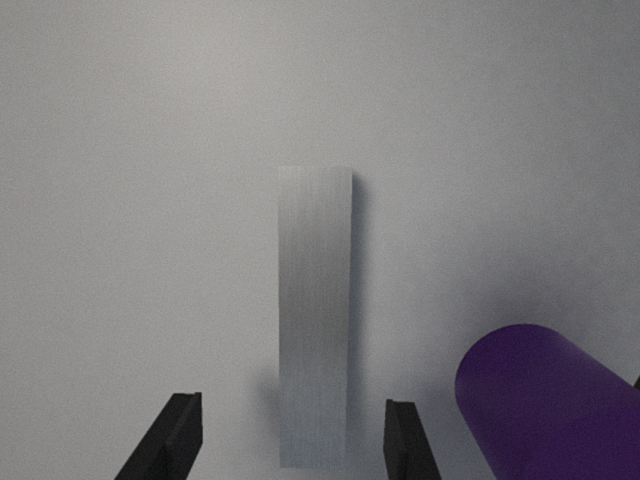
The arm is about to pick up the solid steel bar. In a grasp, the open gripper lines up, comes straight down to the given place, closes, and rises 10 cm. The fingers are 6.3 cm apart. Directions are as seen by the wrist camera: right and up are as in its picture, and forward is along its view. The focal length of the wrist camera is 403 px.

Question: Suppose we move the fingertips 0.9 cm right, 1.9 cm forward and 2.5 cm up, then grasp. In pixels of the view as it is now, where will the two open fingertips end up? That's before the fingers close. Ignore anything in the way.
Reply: (239, 332) and (398, 337)

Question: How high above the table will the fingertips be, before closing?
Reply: 3.3 cm

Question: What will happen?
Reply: The fingers miss it, and close on air.

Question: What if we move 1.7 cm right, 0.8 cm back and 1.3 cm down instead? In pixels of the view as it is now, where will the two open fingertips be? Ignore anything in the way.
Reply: (248, 467) and (440, 475)

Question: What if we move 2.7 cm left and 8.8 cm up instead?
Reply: (124, 165) and (304, 170)

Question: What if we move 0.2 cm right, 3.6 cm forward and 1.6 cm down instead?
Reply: (231, 417) and (375, 422)

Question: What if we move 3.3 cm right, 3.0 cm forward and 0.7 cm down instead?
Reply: (301, 402) and (451, 408)

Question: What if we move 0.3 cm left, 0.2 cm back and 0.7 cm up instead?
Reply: (191, 399) and (375, 406)

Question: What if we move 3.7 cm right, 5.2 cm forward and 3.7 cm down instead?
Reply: (312, 447) and (445, 453)
